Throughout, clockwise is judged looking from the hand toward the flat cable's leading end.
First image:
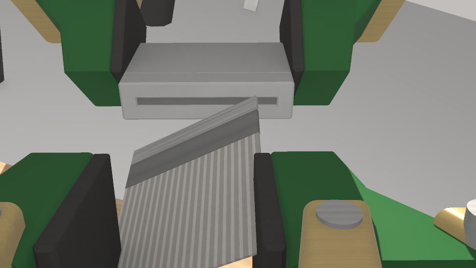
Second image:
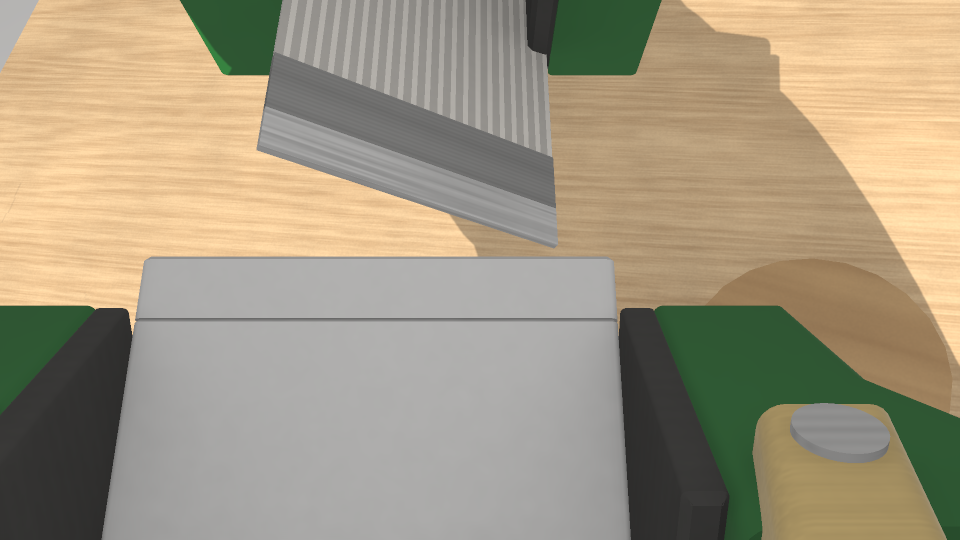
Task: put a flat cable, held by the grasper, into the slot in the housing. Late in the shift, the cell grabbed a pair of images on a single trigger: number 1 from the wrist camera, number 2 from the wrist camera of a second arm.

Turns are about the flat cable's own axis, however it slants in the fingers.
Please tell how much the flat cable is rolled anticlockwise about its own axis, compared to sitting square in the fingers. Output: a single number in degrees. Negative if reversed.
29
